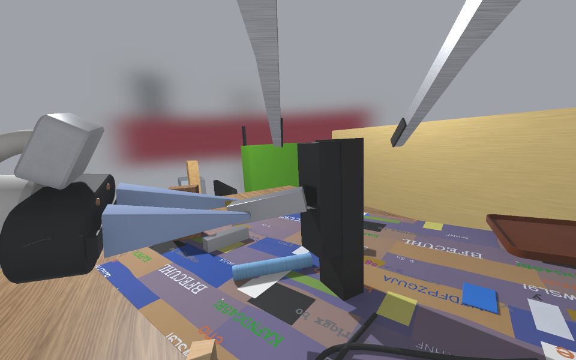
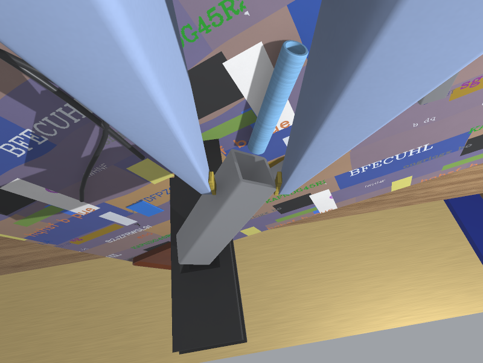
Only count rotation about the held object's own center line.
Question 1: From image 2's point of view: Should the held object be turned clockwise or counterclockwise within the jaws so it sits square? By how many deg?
Clockwise, 16°
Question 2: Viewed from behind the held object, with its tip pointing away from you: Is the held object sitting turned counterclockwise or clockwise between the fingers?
Counterclockwise
